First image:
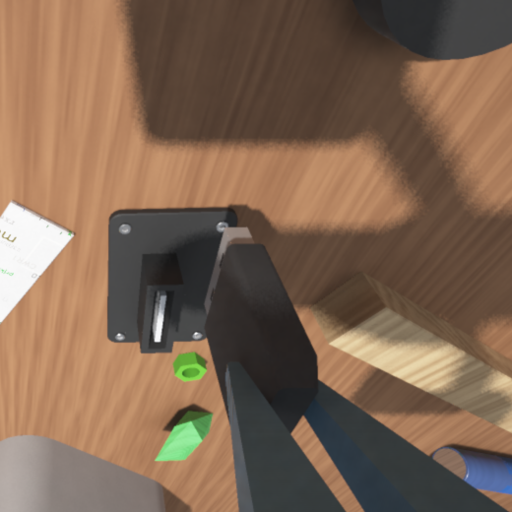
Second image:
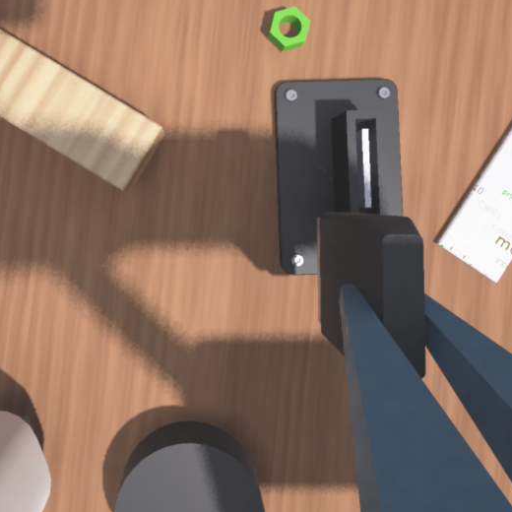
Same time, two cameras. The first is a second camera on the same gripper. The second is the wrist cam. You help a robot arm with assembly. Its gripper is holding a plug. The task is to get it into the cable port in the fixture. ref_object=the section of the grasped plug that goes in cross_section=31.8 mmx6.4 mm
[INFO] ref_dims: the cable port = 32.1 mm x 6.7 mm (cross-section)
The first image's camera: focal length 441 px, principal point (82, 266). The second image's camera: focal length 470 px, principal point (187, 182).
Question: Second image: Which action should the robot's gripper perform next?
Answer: Shift the plug 33 mm up in the image and 11 mm away from the camera. Then guide it straight in.
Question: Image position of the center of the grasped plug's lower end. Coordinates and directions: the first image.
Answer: (223, 268)
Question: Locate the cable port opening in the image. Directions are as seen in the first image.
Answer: (160, 321)
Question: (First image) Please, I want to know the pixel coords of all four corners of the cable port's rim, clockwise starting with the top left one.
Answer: (154, 291), (174, 290), (165, 348), (148, 349)
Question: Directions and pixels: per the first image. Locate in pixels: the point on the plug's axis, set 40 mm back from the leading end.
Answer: (263, 380)
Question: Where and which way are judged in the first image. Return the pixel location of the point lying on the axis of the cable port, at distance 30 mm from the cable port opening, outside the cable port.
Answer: (173, 394)
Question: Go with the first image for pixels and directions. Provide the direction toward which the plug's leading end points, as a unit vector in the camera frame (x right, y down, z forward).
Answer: [0.00, -0.67, 0.74]
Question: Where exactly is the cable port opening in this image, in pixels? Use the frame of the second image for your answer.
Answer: (367, 167)
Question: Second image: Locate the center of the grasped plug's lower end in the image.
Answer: (327, 269)
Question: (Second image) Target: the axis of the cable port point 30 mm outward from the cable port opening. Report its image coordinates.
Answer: (412, 160)
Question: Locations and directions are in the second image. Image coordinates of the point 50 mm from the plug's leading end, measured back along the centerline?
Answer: (401, 305)
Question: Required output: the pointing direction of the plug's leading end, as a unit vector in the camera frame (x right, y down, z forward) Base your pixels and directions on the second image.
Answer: [0.00, 0.04, 1.00]
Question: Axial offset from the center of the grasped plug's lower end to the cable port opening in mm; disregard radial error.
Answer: 6 mm
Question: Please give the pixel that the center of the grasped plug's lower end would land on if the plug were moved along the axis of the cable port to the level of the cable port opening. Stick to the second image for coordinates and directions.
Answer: (322, 266)
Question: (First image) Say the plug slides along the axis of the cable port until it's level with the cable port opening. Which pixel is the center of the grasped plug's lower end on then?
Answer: (219, 256)
